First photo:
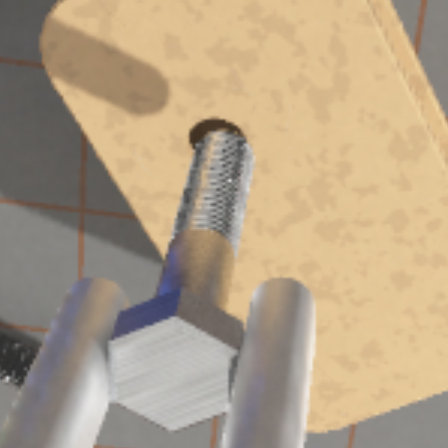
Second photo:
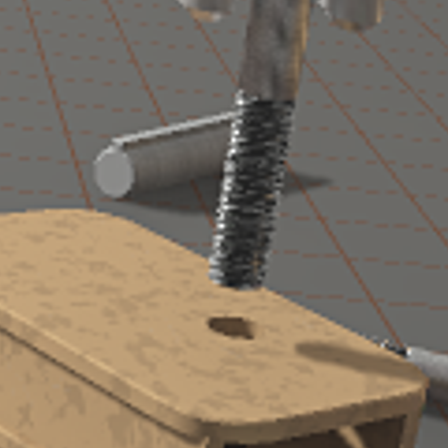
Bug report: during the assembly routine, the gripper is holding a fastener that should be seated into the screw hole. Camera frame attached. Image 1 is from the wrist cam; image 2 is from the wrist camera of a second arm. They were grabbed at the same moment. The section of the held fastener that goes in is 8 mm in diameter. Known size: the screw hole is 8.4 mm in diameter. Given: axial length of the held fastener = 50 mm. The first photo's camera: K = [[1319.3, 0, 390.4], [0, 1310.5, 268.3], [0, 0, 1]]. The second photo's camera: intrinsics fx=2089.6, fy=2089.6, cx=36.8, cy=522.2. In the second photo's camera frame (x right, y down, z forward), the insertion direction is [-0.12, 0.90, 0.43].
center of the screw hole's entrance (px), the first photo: [216, 146]
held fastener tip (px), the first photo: [224, 156]
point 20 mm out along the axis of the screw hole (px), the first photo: [198, 217]
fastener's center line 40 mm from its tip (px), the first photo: [185, 326]
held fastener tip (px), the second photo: [236, 281]
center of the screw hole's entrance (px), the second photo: [236, 327]
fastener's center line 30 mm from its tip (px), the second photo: [272, 59]
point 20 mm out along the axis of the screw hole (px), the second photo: [260, 185]
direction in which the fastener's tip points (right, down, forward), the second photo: [-0.11, 0.89, 0.43]
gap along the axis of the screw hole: 7.3 mm
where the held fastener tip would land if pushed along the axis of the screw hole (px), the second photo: [227, 332]
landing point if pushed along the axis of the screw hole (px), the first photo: [230, 132]
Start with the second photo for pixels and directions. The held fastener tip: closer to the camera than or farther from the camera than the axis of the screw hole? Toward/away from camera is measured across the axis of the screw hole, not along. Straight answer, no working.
closer
